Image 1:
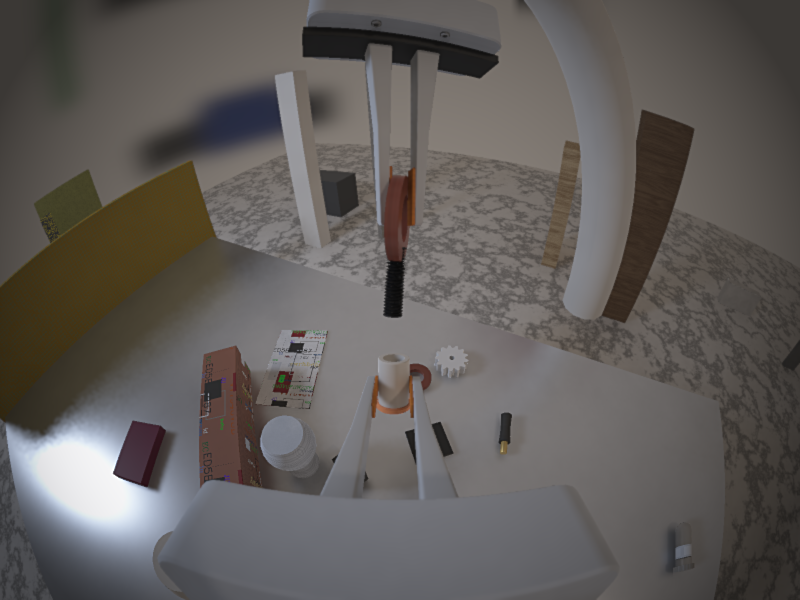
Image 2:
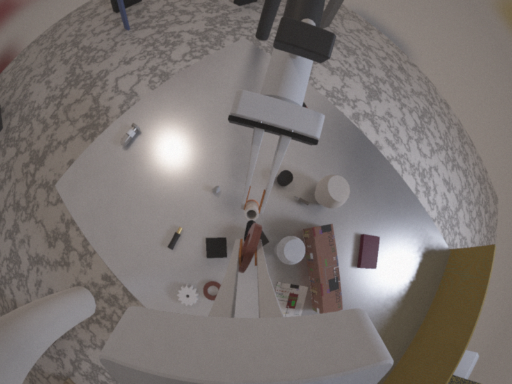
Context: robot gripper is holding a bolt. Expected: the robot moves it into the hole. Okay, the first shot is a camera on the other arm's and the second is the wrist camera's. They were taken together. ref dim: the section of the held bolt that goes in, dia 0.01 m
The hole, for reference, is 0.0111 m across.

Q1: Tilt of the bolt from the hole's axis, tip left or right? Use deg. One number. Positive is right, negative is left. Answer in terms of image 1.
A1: -3.2
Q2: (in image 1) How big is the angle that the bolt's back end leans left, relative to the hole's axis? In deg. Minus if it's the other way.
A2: -3.2
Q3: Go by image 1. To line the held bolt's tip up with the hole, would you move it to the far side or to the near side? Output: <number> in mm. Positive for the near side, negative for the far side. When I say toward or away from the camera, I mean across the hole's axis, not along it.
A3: +2.4
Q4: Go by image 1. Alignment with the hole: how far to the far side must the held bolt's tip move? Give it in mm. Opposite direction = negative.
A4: -2.4
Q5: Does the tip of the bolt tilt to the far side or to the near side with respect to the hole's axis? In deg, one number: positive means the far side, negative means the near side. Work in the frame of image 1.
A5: -0.7
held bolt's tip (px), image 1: (392, 315)
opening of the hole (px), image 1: (393, 357)
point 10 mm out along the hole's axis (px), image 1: (394, 339)
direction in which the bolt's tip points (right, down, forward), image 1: [-0.07, 0.98, 0.17]
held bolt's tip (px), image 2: (251, 224)
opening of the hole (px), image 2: (251, 214)
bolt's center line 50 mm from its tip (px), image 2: (247, 249)
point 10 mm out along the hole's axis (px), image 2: (251, 217)
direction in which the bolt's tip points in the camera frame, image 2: [0.04, -0.25, 0.97]
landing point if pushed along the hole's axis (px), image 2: (251, 216)
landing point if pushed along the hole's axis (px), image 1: (392, 356)
